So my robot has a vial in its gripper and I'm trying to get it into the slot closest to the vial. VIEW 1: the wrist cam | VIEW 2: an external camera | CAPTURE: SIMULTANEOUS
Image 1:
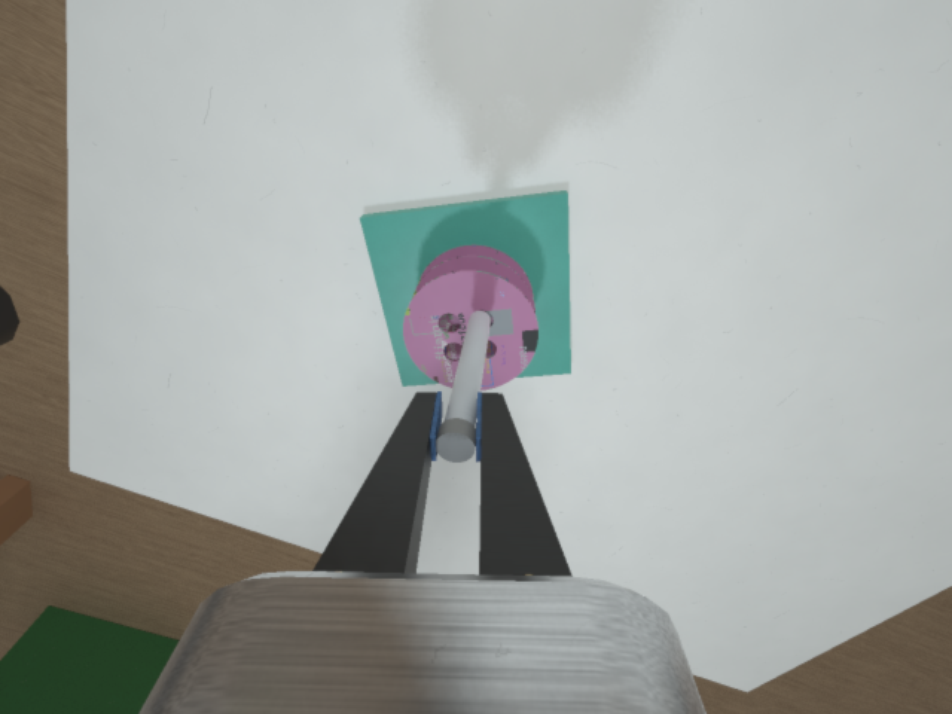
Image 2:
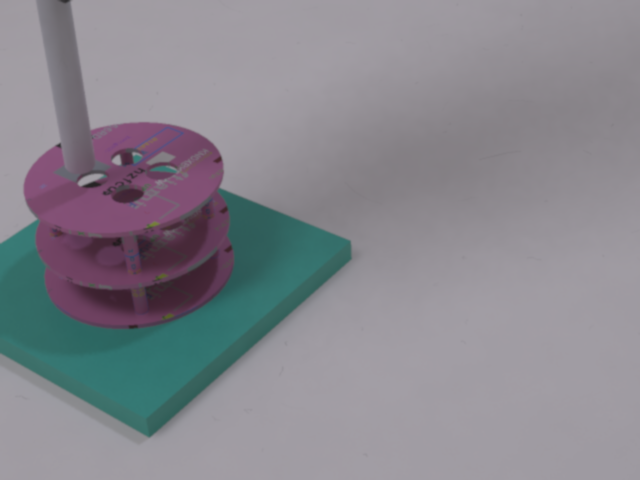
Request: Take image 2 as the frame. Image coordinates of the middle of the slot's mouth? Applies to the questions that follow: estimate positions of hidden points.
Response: [93, 178]
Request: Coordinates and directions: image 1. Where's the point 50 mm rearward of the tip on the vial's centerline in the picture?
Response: [469, 374]
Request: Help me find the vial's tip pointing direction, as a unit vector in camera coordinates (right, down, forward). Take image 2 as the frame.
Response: [0.01, 0.78, 0.62]
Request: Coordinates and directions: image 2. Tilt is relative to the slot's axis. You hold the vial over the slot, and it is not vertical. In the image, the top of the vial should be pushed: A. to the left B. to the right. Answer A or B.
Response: A
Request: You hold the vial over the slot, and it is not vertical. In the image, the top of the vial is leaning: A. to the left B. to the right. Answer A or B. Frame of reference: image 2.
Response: B
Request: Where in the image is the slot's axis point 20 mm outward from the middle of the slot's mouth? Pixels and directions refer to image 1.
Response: [480, 339]
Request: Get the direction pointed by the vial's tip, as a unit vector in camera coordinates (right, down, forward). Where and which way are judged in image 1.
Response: [0.10, -0.52, 0.85]
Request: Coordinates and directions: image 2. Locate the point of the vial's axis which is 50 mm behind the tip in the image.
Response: [59, 41]
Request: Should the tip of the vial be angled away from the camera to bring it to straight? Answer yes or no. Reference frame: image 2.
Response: no
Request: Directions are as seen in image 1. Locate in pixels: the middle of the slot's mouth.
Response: [482, 320]
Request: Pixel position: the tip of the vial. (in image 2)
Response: [80, 166]
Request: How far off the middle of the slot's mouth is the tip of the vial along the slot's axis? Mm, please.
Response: 8 mm
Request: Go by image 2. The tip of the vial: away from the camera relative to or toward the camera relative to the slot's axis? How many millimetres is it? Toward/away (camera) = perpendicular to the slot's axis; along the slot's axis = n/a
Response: toward, 3 mm
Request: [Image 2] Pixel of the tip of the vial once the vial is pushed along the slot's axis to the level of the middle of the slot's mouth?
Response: [84, 184]
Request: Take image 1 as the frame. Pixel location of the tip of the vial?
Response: [480, 319]
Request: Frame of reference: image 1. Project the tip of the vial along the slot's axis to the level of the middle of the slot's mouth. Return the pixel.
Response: [480, 312]
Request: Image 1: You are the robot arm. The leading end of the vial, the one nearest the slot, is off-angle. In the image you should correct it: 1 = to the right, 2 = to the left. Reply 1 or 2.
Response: 2
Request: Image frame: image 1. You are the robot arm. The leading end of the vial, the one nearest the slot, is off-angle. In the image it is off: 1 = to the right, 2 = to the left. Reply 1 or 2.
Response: 1
